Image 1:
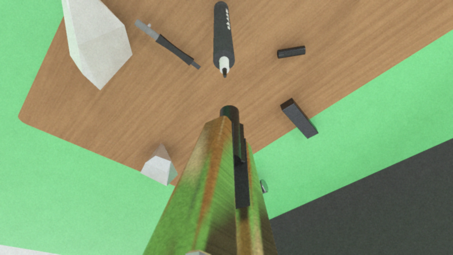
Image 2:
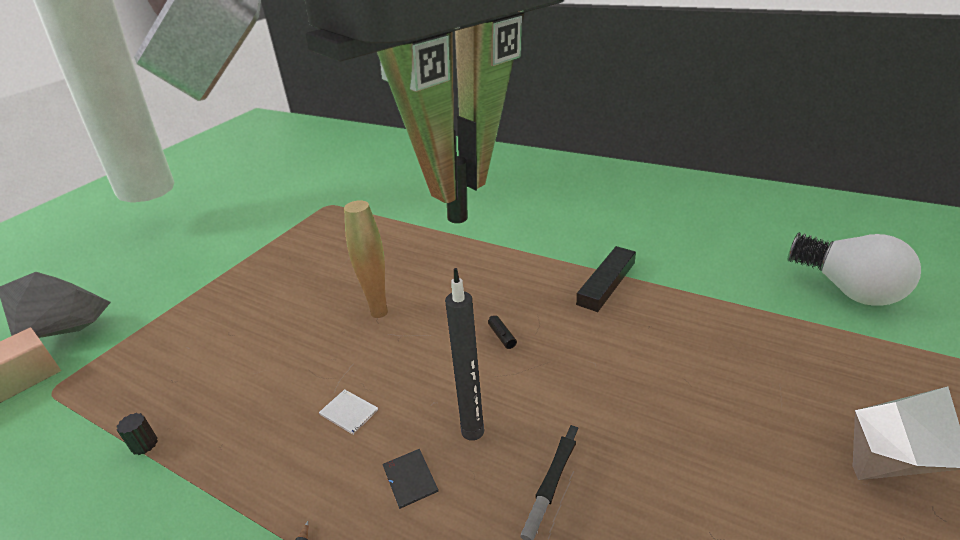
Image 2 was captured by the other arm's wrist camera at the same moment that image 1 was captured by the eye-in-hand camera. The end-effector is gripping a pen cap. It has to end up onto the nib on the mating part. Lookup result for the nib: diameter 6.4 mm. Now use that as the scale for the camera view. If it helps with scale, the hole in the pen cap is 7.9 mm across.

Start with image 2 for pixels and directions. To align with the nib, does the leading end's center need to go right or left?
Left
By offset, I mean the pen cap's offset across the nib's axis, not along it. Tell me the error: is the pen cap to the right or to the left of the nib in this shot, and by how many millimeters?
To the right, 3.6 millimeters
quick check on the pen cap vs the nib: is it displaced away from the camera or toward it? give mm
away from the camera, 2.1 mm
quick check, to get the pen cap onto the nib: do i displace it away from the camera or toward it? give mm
toward the camera, 2.1 mm
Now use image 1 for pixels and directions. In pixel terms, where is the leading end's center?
(229, 112)
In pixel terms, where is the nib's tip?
(224, 76)
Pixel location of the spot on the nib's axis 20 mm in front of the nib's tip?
(226, 96)
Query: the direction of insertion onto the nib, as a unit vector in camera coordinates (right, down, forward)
[-0.04, -0.69, 0.72]
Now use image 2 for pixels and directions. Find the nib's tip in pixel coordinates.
(455, 269)
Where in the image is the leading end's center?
(457, 218)
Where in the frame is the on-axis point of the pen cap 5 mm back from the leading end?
(457, 209)
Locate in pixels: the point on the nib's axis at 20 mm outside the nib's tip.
(451, 235)
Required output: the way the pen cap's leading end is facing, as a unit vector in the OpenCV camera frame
[0.01, 0.80, 0.60]
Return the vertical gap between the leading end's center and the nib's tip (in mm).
28.0 mm
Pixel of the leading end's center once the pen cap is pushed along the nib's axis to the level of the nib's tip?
(462, 265)
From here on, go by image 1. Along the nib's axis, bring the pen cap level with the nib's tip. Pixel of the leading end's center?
(227, 82)
